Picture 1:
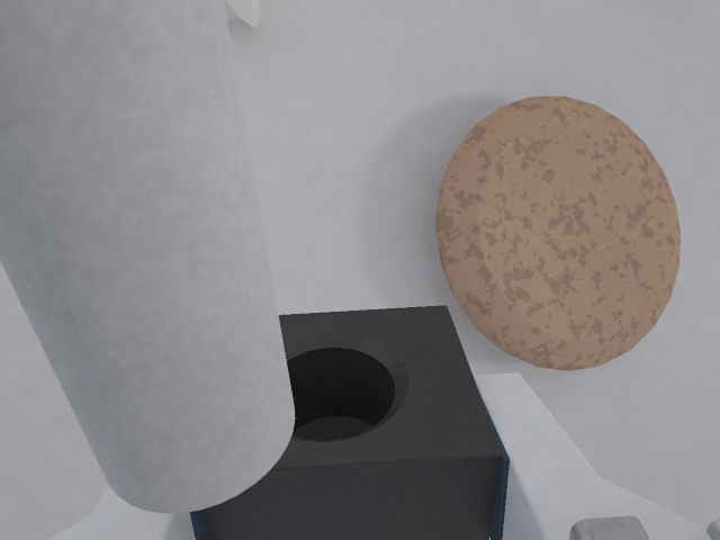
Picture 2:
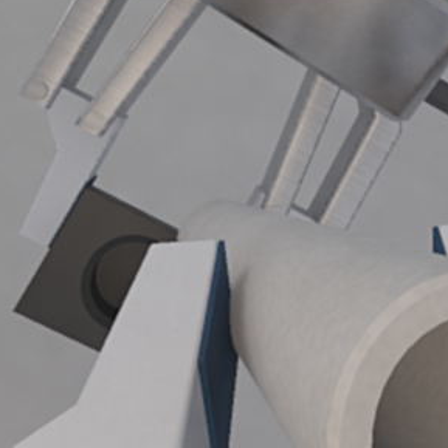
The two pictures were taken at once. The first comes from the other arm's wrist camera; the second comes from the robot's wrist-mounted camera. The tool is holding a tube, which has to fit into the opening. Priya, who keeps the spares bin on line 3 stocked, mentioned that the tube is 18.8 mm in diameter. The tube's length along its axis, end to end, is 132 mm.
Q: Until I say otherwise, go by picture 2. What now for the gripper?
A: Tilt the tube's back end 2.4° left, pivoting on its tip. Move the tube 19.7 mm left and 10.8 mm down in the image. Then slide it straight in.
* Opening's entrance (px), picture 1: (329,378)
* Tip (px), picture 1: (202,426)
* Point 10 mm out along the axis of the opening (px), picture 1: (325,322)
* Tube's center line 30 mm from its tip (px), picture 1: (111,137)
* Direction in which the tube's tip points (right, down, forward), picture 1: [0.06, 0.85, 0.52]
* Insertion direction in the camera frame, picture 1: [0.03, 0.87, 0.50]
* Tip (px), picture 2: (218,240)
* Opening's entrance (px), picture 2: (130,283)
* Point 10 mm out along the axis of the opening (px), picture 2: (129,290)
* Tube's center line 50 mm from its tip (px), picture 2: (253,266)
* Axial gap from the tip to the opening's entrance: 11.6 mm
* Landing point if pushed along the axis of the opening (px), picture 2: (214,235)
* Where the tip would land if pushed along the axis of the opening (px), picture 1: (220,500)
